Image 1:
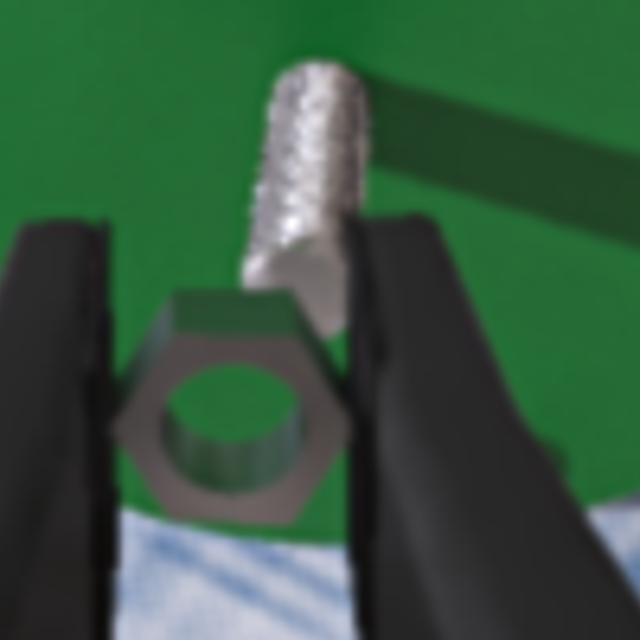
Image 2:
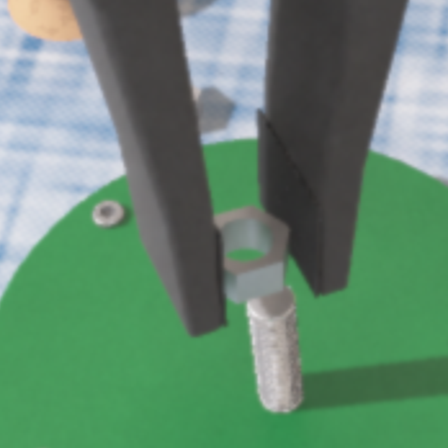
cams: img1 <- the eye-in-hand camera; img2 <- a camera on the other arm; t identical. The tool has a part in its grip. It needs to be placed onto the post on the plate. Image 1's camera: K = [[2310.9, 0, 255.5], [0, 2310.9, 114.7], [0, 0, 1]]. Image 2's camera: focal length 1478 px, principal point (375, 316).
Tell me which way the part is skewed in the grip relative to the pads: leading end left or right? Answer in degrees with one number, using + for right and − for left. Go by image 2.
0

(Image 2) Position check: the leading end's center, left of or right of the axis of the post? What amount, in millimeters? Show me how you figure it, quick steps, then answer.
Leading end at (245, 269), post at (271, 300)
Gap along the axis ≈ 10.7 mm
Pushed straight on, it lands at (250, 307)
Its miss has a component of 21.3 px left
Scale that way ≈ 6.2 px/mm
Offset = 21.3 / 6.2 = 3.4 mm
So: 3.4 mm left

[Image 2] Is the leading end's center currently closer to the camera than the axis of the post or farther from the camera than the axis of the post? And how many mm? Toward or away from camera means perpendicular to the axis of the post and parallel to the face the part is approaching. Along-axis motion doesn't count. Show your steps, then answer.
Image 2: leading end at (245, 269), post at (271, 300)
Image 1: leading end at (232, 379), post at (298, 296)
Let g be the gap along the axis, d the offset away from image 2's camera, and s the offset to the right in image 2
s ≈ -3.4 mm
In image 2 it looks 5.2 mm out along the axis: 0.56 g + 0.83 d + 0.01 s = 5.2
In image 1 it looks 5.7 mm out along the axis: 0.5 g - 0.85 d + 0.17 s = 5.7
Solving: g = 10.8 mm, d = -1.0 mm
So: 1.0 mm closer
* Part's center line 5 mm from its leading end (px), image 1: (232, 416)
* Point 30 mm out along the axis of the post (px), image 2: (258, 184)
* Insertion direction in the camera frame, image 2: [0.00, 0.55, 0.84]
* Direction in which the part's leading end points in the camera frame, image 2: [-0.04, 0.65, 0.76]
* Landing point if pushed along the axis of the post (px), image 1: (245, 294)
